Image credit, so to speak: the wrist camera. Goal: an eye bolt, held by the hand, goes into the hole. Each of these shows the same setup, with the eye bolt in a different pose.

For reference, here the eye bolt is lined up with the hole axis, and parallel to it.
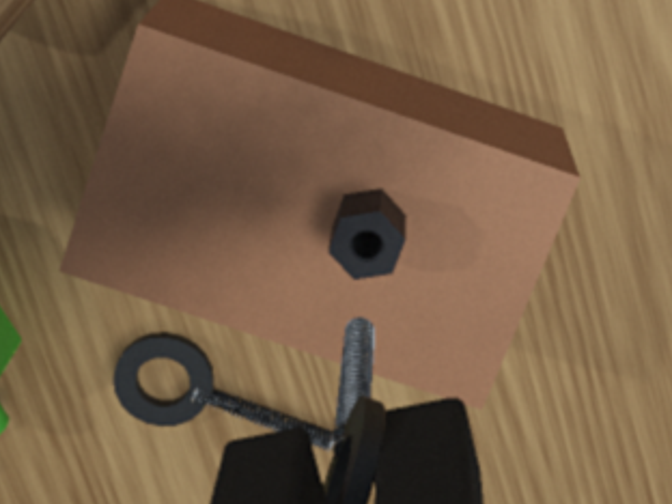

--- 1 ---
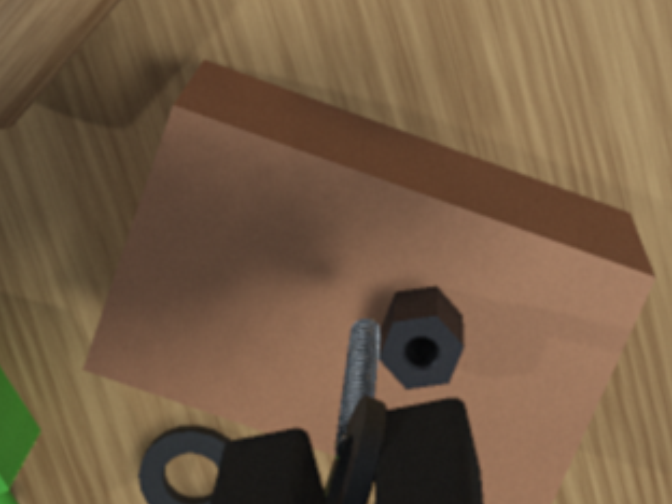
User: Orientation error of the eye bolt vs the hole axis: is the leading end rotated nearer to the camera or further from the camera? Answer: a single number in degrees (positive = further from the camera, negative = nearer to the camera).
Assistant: 0.0

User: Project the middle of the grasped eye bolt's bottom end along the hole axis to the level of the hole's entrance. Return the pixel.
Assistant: (368, 308)

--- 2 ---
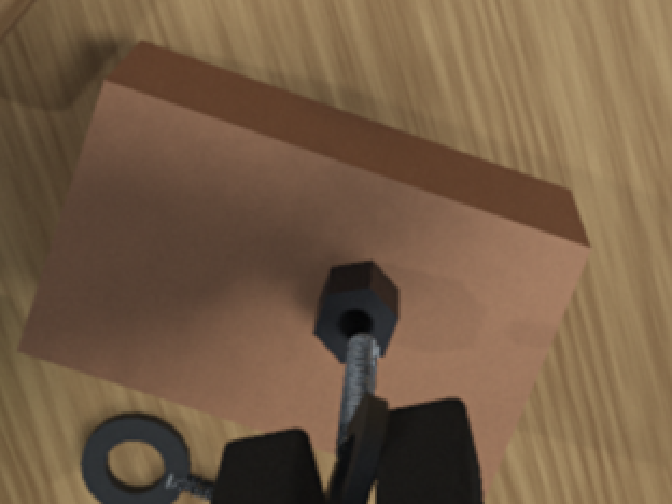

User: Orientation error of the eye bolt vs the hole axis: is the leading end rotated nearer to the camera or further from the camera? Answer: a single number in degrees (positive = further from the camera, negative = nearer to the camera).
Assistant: 3.3

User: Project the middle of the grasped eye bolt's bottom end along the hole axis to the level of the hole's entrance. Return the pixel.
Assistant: (364, 324)

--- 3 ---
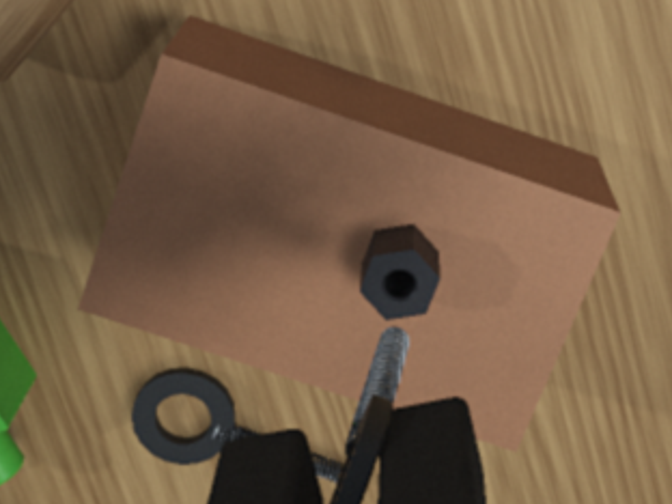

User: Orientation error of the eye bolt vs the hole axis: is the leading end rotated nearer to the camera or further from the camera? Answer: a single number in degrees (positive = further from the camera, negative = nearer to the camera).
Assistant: 2.7

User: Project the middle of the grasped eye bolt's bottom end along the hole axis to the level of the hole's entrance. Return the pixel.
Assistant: (396, 278)

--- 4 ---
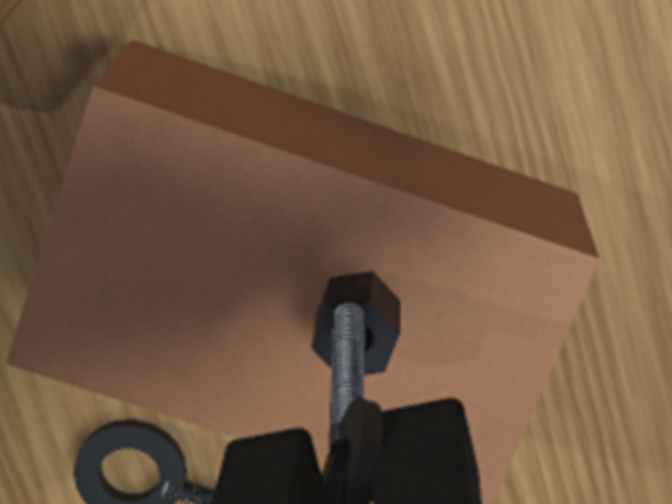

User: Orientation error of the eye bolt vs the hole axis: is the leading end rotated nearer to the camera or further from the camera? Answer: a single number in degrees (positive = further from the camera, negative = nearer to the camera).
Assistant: -3.8

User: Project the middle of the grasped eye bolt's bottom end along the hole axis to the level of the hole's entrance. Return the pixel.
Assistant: (349, 313)

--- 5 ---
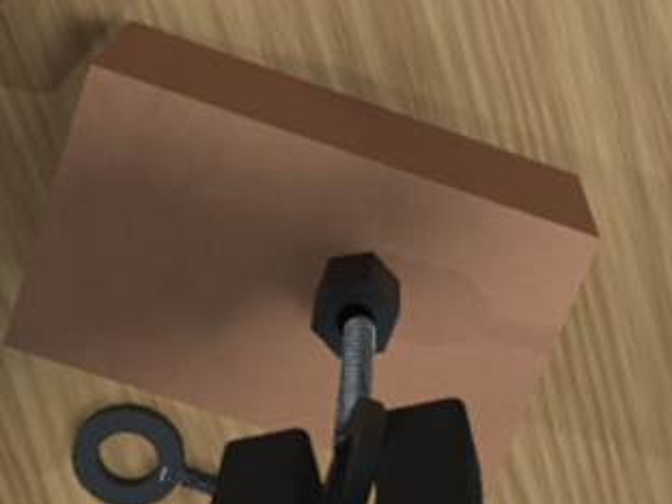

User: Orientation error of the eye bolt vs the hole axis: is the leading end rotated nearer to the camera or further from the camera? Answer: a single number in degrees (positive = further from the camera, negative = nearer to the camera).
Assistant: 0.0

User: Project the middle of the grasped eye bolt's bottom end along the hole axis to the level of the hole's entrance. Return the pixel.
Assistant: (360, 329)
